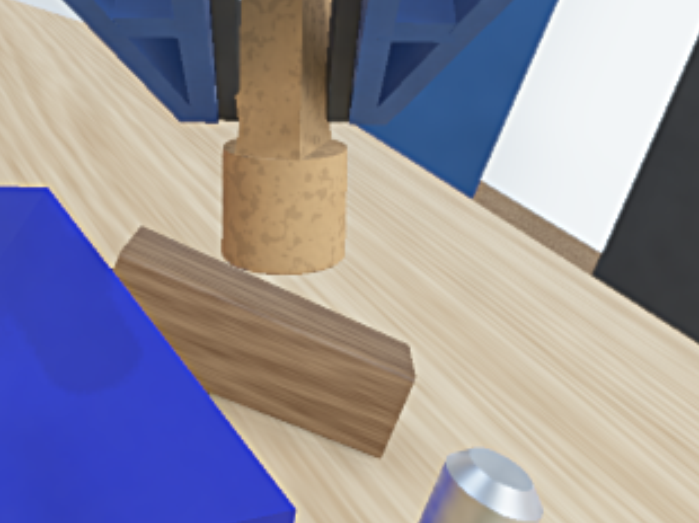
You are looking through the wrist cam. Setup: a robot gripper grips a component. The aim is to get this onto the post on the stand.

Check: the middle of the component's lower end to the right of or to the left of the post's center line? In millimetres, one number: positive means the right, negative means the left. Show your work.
Bottom at [283, 254], post at [501, 468]
Gap along the axis ≈ 2.7 mm
Pushed straight on, it lands at [273, 278]
Its miss has a component of 280.4 px to the left
Scale that way ≈ 11.26 px/mm
Offset = 280.4 / 11.26 = 24.9 mm
=> -24.9
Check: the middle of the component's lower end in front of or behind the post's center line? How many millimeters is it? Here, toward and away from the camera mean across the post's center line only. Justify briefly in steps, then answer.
Bottom at [283, 254], post at [501, 468]
Gap along the axis ≈ 2.7 mm
Pushed straight on, it lands at [273, 278]
Its miss has a component of 66.8 px away from the viewer
Scale that way ≈ 3.89 px/mm
Offset = 66.8 / 3.89 = 17.2 mm
=> 17.2 mm behind
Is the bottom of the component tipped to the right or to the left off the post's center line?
right
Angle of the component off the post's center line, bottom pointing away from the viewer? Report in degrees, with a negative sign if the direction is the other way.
+7
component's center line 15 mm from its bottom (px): [286, 109]
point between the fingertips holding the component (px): [284, 97]
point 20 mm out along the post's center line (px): [603, 238]
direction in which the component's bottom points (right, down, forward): [-0.02, 1.00, 0.08]
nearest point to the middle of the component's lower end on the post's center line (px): [514, 438]
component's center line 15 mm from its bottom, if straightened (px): [341, 120]
